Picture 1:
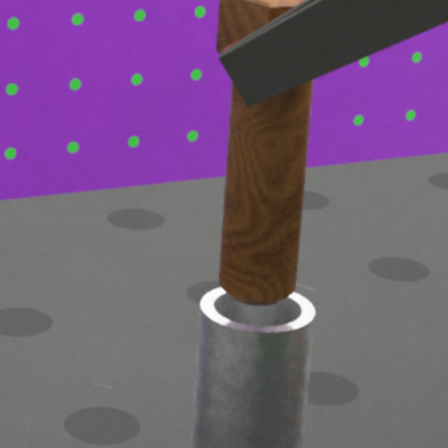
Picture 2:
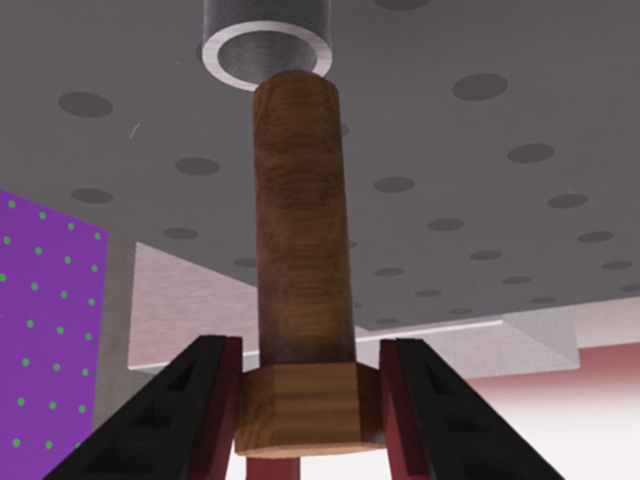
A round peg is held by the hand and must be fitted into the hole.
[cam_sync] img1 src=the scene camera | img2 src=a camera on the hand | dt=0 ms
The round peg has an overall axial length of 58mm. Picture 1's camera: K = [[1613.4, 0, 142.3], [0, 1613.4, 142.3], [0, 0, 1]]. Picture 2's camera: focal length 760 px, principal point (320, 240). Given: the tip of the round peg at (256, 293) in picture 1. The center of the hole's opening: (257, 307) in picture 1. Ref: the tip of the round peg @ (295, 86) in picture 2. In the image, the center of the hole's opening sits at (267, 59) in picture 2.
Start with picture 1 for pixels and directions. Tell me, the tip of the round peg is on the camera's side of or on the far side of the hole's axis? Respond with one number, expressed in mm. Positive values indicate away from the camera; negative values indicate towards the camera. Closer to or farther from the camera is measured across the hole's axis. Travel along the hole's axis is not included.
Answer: -4.6

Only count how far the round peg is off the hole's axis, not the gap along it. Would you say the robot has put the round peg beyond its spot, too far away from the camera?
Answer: No
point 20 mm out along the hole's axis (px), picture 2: (265, 169)
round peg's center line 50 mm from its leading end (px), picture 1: (276, 33)
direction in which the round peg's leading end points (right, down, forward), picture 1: [-0.04, 0.93, 0.36]
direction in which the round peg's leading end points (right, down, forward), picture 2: [-0.05, -0.94, 0.32]
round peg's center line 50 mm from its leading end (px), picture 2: (309, 392)
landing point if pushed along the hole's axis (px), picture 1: (254, 317)

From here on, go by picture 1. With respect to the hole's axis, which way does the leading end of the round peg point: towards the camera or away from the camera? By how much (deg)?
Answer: away, 2°

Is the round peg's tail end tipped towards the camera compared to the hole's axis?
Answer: yes
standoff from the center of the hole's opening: 4.9 mm
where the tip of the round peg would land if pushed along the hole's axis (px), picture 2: (295, 60)
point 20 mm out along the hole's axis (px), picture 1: (265, 208)

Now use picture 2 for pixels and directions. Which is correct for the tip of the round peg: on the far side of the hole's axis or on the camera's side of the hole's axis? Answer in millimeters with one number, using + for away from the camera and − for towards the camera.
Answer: 0.1

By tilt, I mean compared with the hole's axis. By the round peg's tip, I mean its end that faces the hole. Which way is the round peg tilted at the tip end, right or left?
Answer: Left

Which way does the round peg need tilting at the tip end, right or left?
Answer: Right
